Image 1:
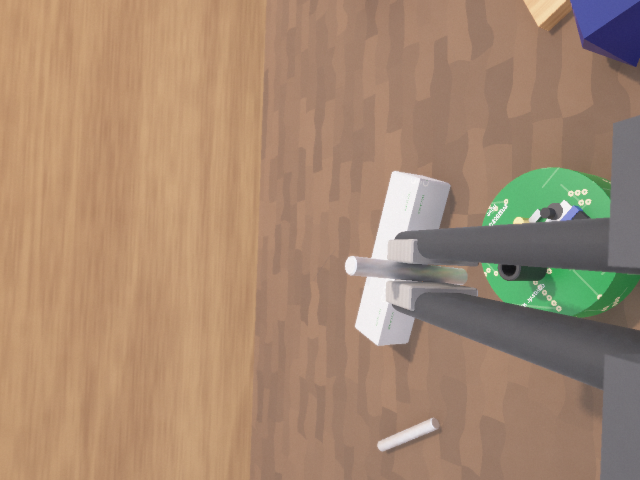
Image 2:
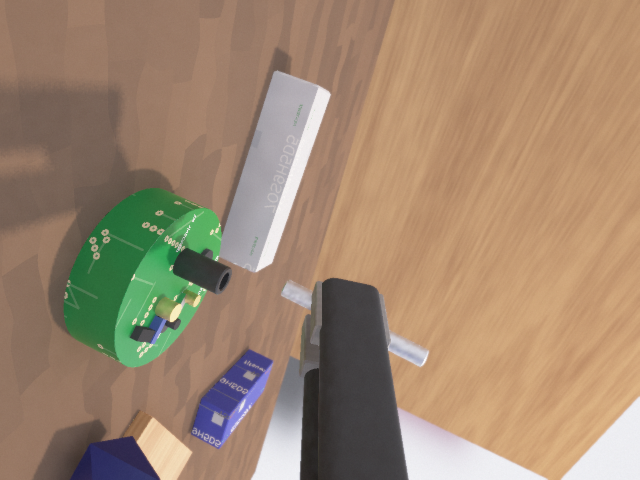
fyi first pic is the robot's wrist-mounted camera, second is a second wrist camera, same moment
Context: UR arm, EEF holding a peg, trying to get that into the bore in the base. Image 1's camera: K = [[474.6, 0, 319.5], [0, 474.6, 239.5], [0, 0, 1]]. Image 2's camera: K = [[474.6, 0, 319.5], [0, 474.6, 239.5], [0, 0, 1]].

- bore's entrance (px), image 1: (508, 267)
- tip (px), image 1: (462, 276)
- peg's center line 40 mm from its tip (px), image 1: (366, 267)
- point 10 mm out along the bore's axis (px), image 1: (489, 267)
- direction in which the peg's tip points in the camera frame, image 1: [0.84, 0.11, 0.53]
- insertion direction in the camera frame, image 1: [0.84, 0.05, 0.53]
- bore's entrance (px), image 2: (224, 281)
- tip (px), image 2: (284, 287)
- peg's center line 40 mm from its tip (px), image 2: (405, 348)
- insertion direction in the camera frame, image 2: [-0.90, -0.38, 0.18]
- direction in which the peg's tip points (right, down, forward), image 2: [-0.89, -0.43, 0.15]
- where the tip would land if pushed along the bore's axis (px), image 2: (234, 264)
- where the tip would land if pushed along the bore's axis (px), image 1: (495, 277)
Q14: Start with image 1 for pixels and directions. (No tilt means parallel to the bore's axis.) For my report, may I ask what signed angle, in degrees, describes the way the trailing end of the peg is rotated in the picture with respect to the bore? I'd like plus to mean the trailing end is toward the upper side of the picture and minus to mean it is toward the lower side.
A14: +4°
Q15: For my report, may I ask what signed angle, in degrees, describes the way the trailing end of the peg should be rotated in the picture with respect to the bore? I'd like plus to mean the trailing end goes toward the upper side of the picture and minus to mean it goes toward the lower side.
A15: -4°
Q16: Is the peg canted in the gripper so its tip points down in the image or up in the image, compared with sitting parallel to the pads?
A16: down
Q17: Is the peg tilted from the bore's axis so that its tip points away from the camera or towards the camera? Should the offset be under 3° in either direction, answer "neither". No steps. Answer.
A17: neither
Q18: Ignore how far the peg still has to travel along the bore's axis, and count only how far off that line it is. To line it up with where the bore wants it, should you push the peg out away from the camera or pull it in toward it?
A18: Pull in
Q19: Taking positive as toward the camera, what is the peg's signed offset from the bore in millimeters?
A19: -5.1 mm
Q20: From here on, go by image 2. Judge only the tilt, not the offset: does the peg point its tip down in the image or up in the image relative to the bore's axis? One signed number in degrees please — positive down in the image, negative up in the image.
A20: -3
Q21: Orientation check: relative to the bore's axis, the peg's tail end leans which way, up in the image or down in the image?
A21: down
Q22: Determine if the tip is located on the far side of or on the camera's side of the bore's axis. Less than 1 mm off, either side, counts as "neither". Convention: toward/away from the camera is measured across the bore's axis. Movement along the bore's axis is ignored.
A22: far side
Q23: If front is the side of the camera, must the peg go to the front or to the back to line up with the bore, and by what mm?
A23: To the front, 1.4 mm.
